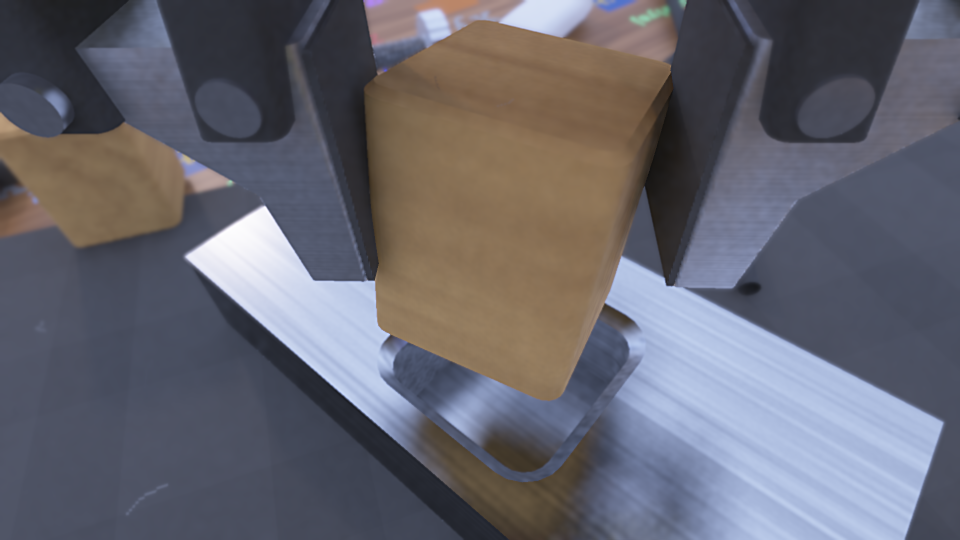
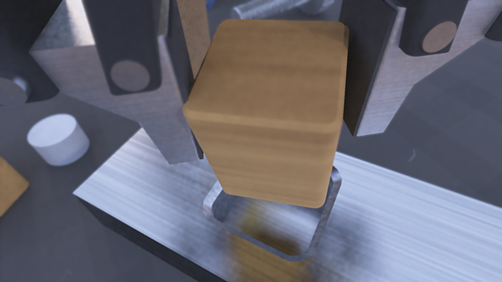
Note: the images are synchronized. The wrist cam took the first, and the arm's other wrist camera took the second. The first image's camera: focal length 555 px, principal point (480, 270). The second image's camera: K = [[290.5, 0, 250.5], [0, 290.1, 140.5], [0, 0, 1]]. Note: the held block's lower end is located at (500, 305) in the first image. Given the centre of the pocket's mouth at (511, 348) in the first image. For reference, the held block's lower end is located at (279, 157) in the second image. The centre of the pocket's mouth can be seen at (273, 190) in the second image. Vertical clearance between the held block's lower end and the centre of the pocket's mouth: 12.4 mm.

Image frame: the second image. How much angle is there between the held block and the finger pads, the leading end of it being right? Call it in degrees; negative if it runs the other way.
7
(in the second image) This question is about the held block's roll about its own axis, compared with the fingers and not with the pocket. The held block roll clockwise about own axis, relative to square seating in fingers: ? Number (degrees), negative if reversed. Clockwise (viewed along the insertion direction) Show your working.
Across its leading end, its midline runs from (236, 151) to (324, 163)
Square in the fingers, that would run from (235, 166) to (323, 147)
So it's rolled about 22° clockwise
Answer: 22
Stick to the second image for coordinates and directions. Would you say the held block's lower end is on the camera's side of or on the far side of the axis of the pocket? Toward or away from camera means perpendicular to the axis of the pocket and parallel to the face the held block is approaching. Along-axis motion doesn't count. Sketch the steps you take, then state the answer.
The second image: leading end at (279, 157), pocket at (273, 190)
The first image: leading end at (500, 305), pocket at (511, 348)
Let g be the gap along the axis, d the offset away from the second image's camera, and s the offset to the right in the second image
s ≈ 1.0 mm
In the second image it looks 8.3 mm out along the axis: 0.53 g + 0.85 d - 0.01 s = 8.3
In the first image it looks 5.5 mm out along the axis: 0.56 g - 0.8 d + 0.22 s = 5.5
Solving: g = 12.4 mm, d = 2.1 mm
Answer: Far side
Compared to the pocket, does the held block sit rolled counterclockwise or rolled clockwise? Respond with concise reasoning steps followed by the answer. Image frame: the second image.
Across its leading end, its midline runs from (236, 151) to (324, 163)
Matched to the pocket, that would run from (240, 142) to (322, 173)
So it's rolled about 14° counterclockwise
Answer: Counterclockwise
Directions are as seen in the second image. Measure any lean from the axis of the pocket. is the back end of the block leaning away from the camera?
no
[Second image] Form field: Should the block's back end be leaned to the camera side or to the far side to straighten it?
The back end should be leaned 9° to the far side.
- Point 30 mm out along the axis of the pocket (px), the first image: (511, 193)
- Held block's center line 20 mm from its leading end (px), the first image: (520, 172)
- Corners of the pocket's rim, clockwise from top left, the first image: (378, 360), (497, 252), (642, 336), (529, 480)
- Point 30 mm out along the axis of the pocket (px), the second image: (276, 110)
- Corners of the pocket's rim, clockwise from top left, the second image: (252, 140), (338, 171), (303, 259), (204, 210)
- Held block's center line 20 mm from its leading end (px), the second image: (273, 106)
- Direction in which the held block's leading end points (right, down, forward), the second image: [0.13, 0.54, 0.83]
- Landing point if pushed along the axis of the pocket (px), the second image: (277, 184)
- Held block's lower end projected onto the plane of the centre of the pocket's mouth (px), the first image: (501, 357)
